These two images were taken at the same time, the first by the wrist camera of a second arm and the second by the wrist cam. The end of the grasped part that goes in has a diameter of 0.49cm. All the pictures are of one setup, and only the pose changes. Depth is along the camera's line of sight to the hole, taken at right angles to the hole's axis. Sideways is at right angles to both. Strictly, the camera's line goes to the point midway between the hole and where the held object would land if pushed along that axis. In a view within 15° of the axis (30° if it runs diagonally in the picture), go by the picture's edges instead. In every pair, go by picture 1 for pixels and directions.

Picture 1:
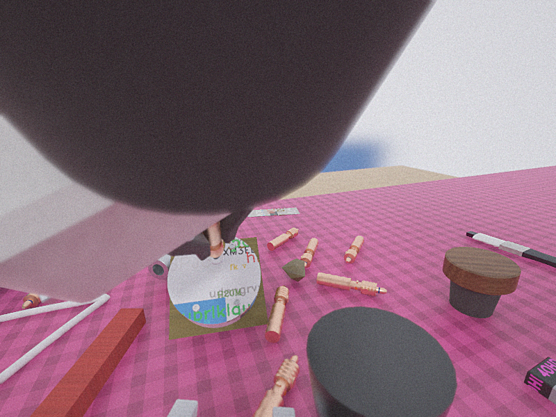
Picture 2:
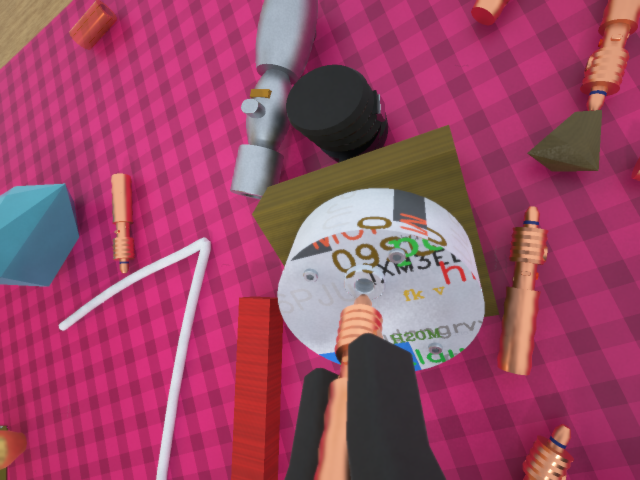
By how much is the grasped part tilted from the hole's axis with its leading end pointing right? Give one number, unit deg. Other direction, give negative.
-0.1
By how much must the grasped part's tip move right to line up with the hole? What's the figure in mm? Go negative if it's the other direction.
-0.1
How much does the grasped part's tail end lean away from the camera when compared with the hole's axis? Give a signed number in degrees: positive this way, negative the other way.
-0.2
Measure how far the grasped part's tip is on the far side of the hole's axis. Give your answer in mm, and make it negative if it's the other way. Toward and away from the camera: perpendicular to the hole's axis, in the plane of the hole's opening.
-0.2
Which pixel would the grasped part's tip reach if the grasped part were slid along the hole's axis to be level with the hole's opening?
(216, 255)

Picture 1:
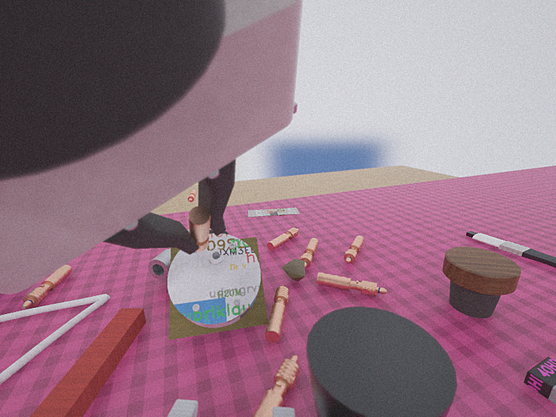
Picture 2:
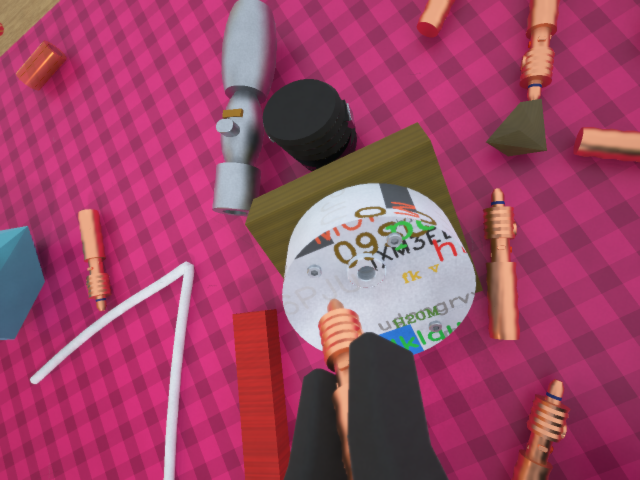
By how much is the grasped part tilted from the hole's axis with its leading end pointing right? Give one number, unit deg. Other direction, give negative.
-4.9
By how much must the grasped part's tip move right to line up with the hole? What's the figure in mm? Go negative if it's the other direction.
9.0
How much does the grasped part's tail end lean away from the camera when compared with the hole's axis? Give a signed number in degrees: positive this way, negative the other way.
-7.2
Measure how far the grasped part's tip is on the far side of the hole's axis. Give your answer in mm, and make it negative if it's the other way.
5.5
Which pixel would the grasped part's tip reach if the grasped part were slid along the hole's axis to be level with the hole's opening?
(201, 252)

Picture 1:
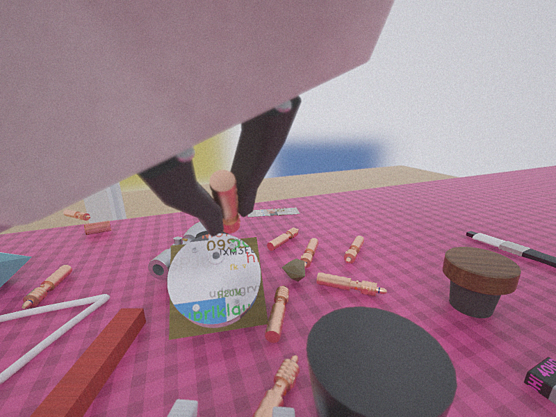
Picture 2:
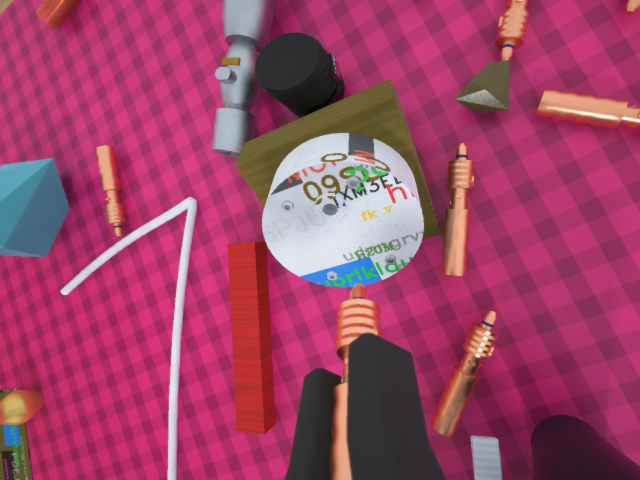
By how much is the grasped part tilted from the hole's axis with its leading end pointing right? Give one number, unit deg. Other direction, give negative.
2.7
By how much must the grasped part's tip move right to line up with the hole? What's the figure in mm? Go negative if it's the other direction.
-11.7
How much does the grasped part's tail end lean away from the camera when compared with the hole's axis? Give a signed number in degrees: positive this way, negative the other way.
-4.4
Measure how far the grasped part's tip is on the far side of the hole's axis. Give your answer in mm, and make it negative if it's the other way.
0.0
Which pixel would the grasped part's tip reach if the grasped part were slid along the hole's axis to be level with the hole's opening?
(232, 252)
